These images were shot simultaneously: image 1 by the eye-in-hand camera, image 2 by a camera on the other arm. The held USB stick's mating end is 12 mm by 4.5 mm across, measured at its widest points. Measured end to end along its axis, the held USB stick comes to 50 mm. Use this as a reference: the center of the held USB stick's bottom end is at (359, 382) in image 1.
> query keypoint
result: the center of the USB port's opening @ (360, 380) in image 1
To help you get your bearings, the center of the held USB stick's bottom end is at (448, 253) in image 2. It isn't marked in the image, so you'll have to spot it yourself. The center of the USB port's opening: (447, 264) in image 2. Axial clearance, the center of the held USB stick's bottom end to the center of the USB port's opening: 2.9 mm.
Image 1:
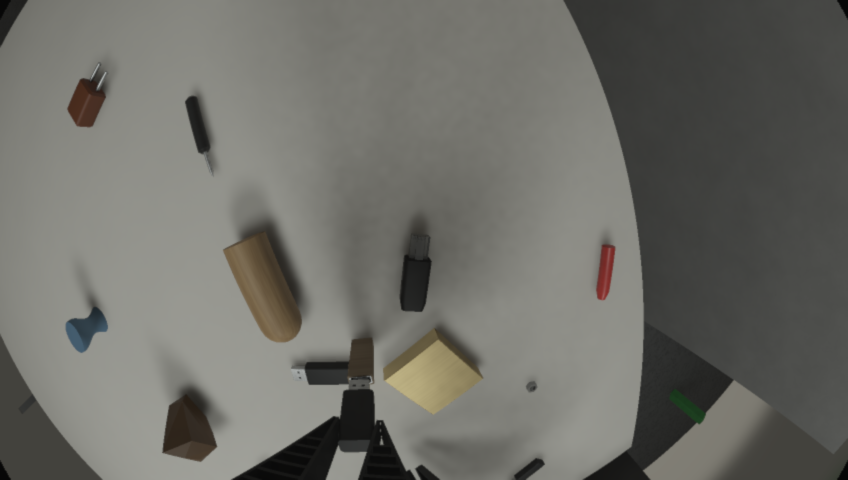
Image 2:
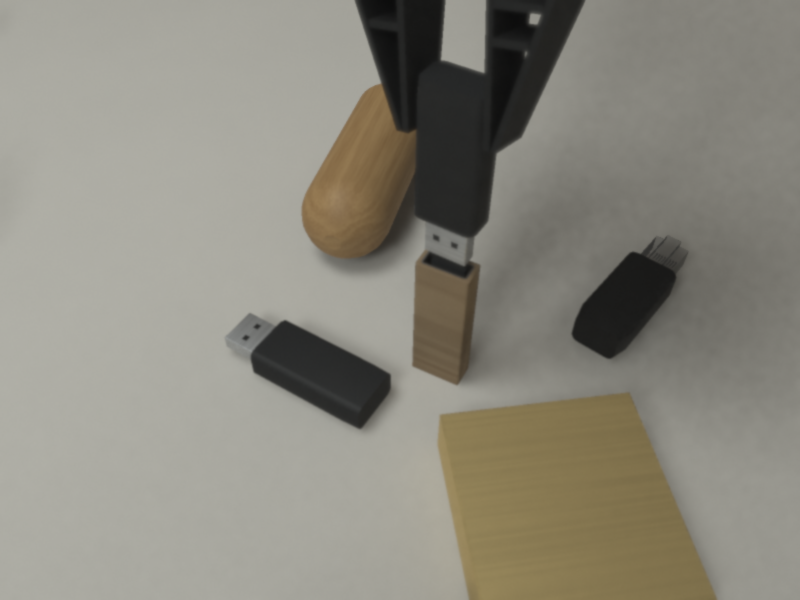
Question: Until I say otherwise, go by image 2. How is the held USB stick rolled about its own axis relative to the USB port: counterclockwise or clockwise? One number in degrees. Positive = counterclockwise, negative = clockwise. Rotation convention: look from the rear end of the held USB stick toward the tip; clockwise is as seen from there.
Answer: -4

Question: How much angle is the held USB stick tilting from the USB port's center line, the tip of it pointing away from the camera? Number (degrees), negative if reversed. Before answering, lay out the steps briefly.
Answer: Tip at (448, 253)
50 mm back along its center line: (461, 80)
If it were straight, that would be at (461, 81)
The difference has a component of 1.8 px away from the camera
At about 2.55 px/mm, that's 1.8 / 2.55 = 0.7 mm
Its rear end leans asin(0.7 / 50) = 1° that way, so its tip points towards the camera
Answer: -1

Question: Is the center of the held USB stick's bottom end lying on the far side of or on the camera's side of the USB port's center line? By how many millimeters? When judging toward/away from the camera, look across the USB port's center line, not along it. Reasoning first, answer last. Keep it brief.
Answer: Image 2: tip at (448, 253), USB port at (447, 264)
Image 1: tip at (359, 382), USB port at (360, 380)
Let g be the gap along the axis, d the offset away from image 2's camera, and s the offset to the right in image 2
s ≈ -0.1 mm
In image 2 it looks 2.9 mm out along the axis: 0.71 g + 0.7 d = 2.9
In image 1 it looks 1.2 mm out along the axis: 0.64 g - 0.63 d - 0.44 s = 1.2
Solving: g = 2.9 mm, d = 1.2 mm
Answer: 1.2 mm to the far side

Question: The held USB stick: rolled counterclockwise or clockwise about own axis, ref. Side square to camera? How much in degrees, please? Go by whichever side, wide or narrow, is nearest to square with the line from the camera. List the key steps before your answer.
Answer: Across its tip, its midline runs from (428, 244) to (468, 261)
Square to the camera, that would run from (425, 251) to (471, 254)
So it's rolled about 27° clockwise
Answer: 27 degrees clockwise

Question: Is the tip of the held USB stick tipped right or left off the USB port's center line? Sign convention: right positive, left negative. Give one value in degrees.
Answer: 0
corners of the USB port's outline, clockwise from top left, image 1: (350, 378), (370, 376), (371, 382), (351, 384)
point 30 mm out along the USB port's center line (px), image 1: (359, 415)
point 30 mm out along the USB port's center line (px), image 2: (454, 172)
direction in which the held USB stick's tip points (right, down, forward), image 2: [-0.01, 0.69, 0.73]
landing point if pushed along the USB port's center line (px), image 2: (447, 261)
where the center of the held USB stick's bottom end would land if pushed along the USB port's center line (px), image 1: (359, 379)

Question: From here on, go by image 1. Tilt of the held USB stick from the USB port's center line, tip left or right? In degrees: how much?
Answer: 1 degree right
